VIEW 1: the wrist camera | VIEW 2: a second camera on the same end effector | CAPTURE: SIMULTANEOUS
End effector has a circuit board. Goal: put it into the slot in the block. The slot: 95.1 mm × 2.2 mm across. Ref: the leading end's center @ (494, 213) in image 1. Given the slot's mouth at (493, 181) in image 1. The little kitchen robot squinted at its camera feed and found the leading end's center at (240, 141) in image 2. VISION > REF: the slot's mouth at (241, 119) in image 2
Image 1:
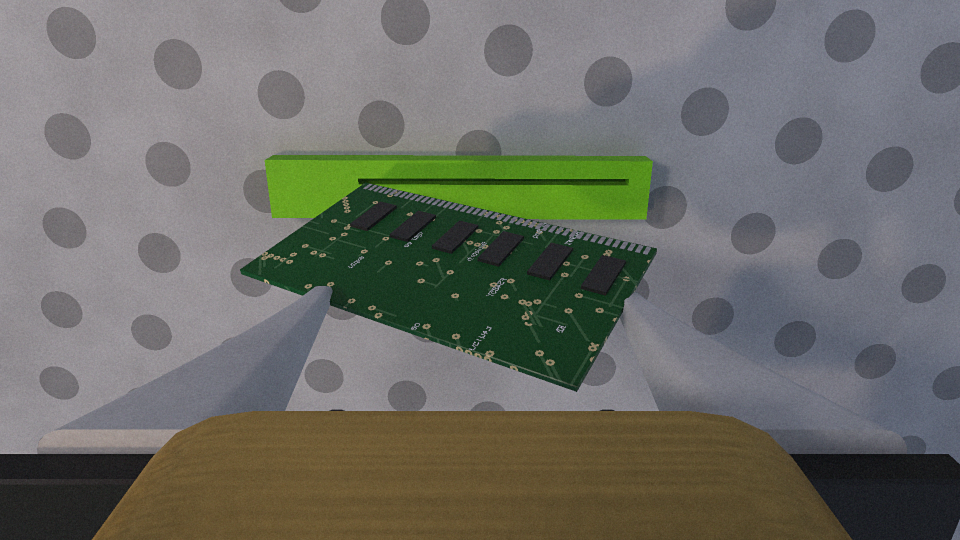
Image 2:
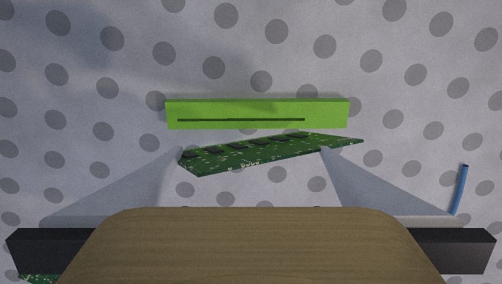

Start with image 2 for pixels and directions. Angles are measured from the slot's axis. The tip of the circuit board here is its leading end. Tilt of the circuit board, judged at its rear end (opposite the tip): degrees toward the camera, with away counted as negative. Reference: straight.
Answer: 18°
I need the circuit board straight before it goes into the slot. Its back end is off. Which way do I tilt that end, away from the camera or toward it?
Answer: Away from the camera.
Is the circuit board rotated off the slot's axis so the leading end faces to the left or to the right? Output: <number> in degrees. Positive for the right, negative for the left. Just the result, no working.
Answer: -28
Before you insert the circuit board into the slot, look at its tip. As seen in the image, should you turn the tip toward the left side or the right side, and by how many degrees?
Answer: The right side, 28 degrees
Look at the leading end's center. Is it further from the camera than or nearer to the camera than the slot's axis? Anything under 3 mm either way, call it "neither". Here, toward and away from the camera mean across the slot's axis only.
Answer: neither
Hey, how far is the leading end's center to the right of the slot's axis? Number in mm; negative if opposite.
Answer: 0.2
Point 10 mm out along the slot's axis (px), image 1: (493, 188)
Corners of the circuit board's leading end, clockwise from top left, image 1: (371, 183), (648, 245), (647, 251), (372, 187)
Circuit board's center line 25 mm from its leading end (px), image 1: (449, 257)
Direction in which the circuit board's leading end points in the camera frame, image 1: [0.50, -0.54, 0.68]
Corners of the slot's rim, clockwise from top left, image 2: (179, 118), (302, 118), (302, 120), (179, 121)
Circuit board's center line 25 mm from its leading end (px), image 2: (261, 147)
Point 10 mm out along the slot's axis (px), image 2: (240, 124)
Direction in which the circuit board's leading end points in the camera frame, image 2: [-0.50, -0.12, 0.86]
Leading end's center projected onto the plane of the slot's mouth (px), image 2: (241, 119)
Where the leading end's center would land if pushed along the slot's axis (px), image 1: (492, 181)
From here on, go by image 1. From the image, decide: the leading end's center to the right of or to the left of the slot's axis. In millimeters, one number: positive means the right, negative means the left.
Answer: -0.2
